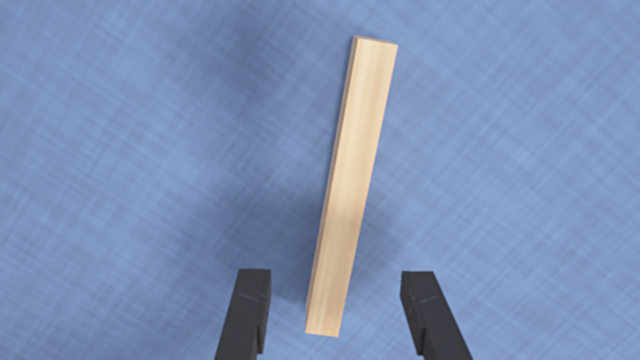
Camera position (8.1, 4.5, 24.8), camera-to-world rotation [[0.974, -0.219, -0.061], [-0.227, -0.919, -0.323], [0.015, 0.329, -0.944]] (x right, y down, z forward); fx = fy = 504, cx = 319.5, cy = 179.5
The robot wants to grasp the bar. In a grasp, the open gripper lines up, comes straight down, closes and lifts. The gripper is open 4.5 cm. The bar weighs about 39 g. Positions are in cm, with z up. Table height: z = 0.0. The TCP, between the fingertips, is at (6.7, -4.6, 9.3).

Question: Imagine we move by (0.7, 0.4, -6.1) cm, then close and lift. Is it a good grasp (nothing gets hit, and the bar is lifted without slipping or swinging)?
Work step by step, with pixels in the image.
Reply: Open fingertips: (293, 201) and (391, 203)
Their height above the table: 3.2 cm
Way in: clear.
Between the pads: nothing. They close 0.6 cm short of it.
Answer: No

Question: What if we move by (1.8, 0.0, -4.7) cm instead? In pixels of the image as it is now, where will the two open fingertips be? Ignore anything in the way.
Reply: (320, 216) and (423, 218)

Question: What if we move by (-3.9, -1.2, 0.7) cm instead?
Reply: (170, 346) and (300, 347)
